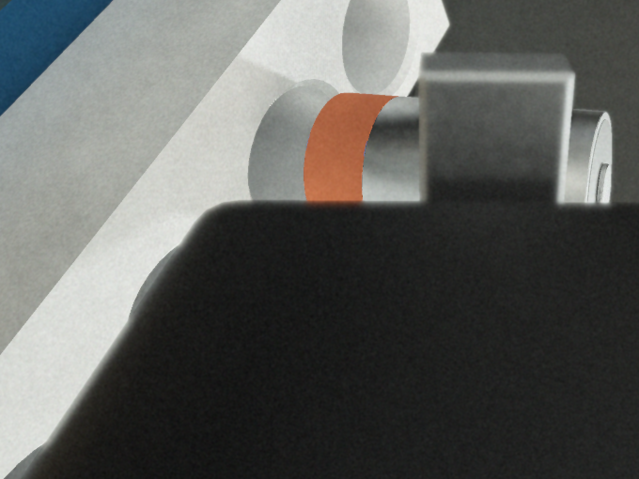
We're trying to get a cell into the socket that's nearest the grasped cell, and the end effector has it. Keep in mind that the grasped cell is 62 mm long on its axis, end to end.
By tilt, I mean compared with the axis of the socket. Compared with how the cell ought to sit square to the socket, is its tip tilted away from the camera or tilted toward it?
Toward it

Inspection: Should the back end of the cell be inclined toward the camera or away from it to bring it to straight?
The back end should be inclined 4° toward the camera.

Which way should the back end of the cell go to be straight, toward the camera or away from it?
Toward the camera, by 4°.

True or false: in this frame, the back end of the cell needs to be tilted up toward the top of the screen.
False

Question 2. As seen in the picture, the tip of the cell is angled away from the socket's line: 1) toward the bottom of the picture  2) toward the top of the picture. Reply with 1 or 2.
1

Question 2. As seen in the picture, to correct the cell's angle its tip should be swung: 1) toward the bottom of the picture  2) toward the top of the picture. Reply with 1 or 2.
2

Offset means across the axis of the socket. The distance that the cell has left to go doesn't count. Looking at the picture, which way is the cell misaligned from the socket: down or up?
Up

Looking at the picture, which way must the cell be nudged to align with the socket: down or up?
Down
